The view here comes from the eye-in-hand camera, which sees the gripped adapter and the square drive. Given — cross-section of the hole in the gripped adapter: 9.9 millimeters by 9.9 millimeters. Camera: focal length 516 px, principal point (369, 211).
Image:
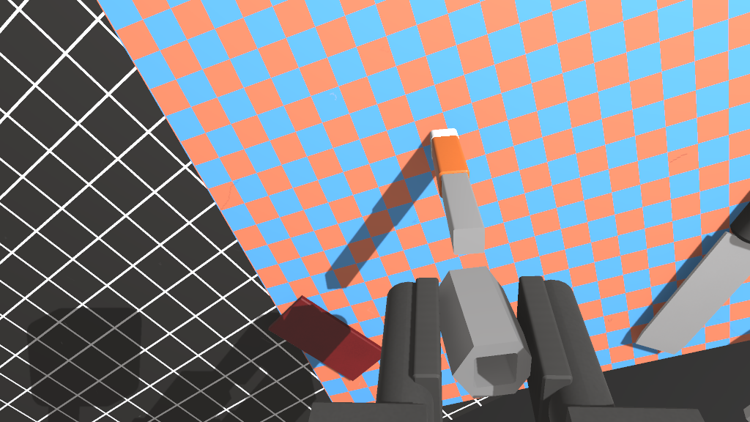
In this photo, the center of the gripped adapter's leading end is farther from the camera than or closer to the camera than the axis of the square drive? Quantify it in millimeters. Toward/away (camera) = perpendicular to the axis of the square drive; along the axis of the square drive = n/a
1.5 mm farther
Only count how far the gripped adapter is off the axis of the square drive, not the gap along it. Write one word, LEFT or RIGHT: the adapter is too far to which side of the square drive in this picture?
LEFT
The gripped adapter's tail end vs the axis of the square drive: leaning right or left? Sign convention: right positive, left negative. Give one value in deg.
4.9
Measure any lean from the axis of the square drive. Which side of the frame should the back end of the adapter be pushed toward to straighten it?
Left
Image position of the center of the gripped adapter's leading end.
(467, 292)
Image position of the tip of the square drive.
(469, 241)
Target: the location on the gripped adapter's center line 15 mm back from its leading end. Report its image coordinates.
(481, 331)
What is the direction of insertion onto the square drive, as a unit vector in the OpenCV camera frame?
[0.02, -0.51, 0.86]
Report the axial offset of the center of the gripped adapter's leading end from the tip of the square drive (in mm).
21.1
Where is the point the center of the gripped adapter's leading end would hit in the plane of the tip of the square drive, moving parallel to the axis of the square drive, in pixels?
(457, 248)
